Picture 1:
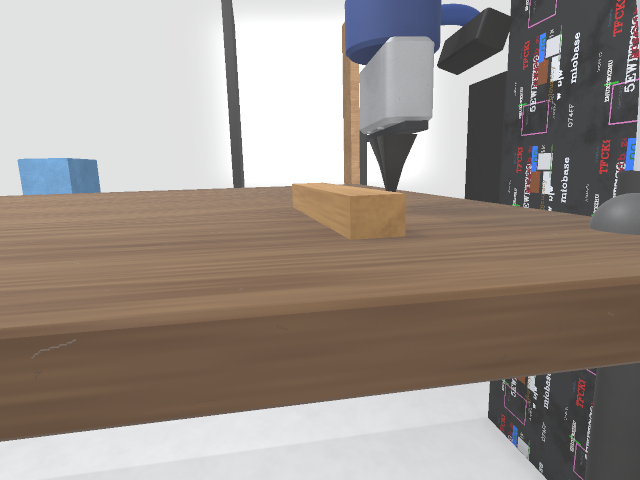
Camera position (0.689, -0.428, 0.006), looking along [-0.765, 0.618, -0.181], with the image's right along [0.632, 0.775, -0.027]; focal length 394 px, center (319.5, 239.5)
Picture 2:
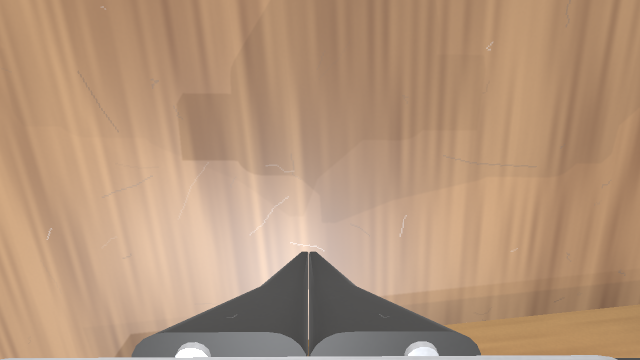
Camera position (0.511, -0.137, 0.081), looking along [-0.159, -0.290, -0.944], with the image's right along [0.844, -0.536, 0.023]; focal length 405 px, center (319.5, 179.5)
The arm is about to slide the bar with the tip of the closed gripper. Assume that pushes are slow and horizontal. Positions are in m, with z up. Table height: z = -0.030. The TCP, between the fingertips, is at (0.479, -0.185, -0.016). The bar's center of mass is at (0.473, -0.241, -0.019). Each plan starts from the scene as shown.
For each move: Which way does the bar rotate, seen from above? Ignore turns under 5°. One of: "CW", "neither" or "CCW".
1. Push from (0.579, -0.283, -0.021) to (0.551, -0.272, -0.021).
neither
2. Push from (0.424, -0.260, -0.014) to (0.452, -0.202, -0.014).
CW
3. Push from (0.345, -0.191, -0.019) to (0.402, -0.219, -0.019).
neither
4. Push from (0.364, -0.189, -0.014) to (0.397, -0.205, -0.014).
neither
